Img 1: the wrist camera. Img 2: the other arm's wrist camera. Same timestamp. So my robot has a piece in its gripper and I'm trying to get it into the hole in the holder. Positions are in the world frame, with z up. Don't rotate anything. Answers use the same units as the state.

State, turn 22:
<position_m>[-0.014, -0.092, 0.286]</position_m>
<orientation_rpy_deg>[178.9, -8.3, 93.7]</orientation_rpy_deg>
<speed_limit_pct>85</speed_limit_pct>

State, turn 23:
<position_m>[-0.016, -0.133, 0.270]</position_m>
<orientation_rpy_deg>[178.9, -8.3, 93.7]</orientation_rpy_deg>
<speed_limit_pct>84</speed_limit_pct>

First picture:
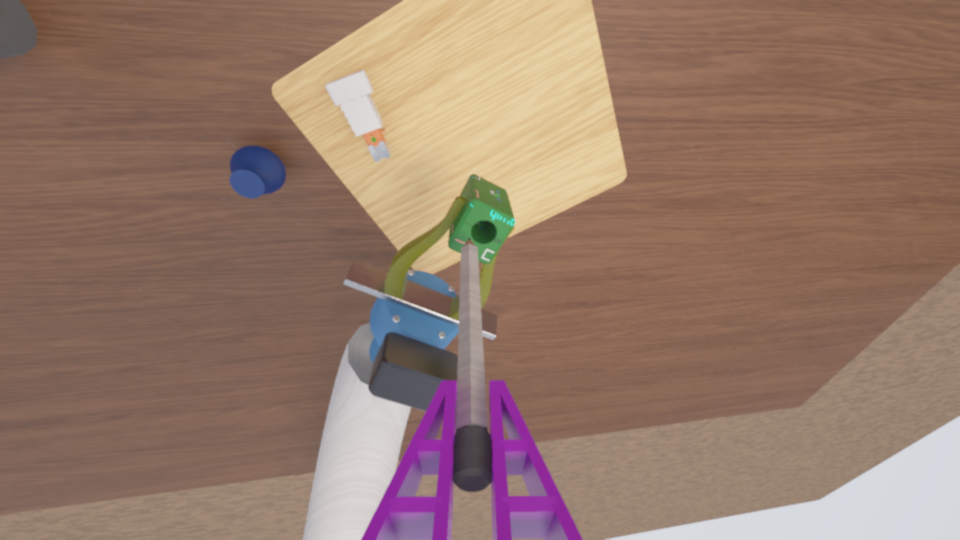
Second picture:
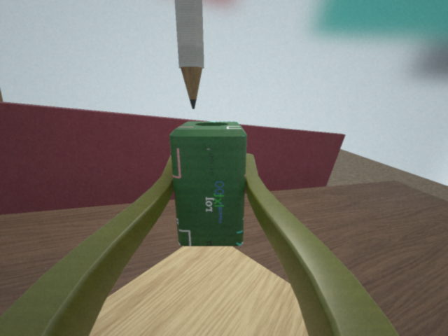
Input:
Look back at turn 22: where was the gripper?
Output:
[-0.014, -0.092, 0.286]
